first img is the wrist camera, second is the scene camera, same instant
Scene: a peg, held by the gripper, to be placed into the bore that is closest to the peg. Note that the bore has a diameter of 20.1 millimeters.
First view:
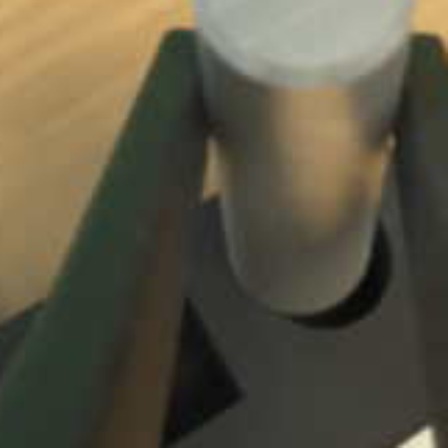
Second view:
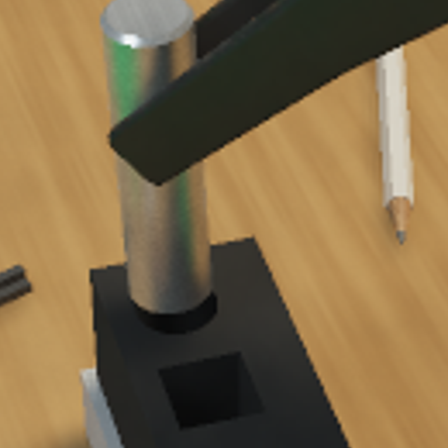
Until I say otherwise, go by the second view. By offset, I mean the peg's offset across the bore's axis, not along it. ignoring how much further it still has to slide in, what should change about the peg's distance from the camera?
make it farther

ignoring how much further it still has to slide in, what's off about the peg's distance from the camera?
it's too close

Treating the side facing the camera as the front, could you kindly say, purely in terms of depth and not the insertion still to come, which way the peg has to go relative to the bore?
Toward the back

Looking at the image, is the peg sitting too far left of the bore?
Yes

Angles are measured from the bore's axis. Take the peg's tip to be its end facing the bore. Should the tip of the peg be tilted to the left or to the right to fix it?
The tip should be tilted to the left.

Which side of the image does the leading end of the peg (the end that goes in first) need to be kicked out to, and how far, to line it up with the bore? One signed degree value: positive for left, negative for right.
2°
